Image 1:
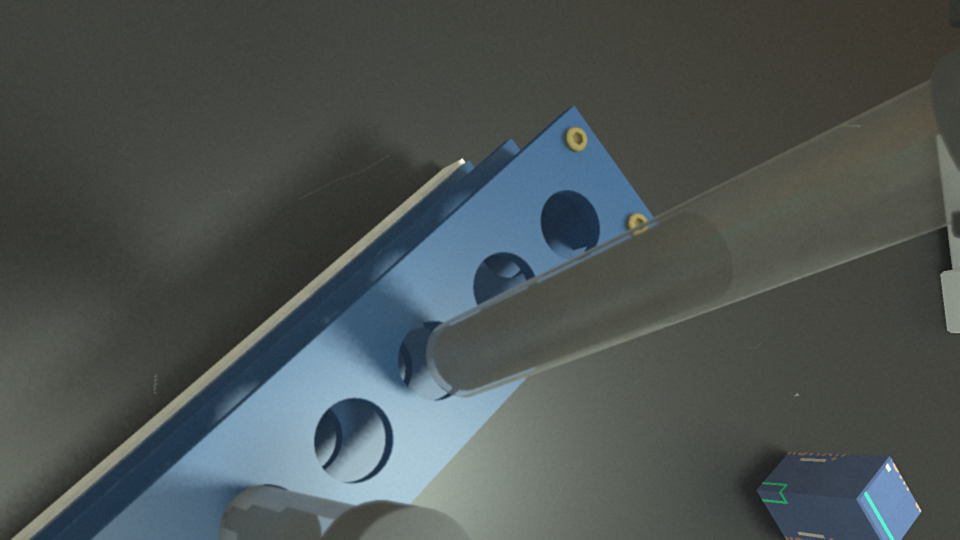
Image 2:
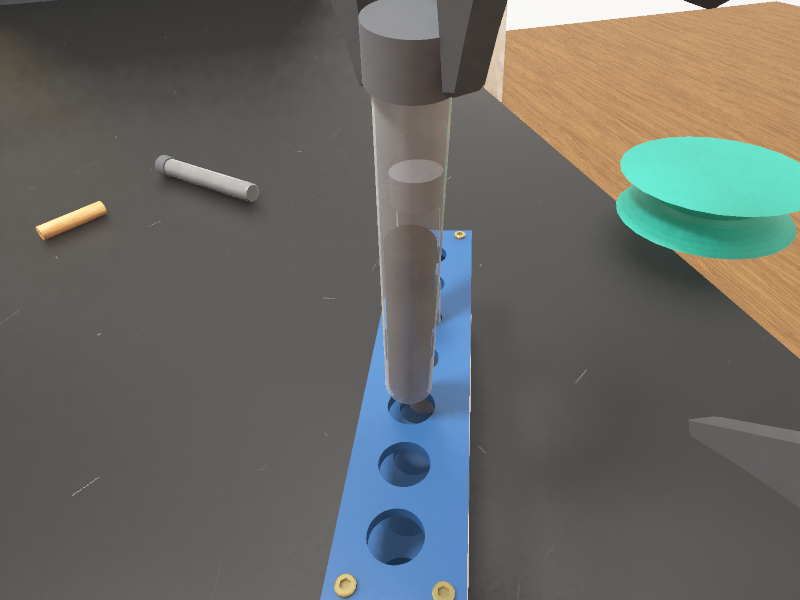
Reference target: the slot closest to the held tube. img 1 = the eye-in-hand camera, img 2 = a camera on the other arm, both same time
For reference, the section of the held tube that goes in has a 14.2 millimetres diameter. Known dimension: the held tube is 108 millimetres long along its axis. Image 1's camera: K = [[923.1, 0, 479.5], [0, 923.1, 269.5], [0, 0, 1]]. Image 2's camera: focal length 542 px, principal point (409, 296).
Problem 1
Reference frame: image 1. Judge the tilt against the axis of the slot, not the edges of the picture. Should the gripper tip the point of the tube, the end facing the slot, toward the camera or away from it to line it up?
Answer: Away from it
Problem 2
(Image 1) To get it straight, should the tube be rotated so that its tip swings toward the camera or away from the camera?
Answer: Away from the camera
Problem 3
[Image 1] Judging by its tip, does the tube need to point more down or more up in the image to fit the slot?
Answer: up
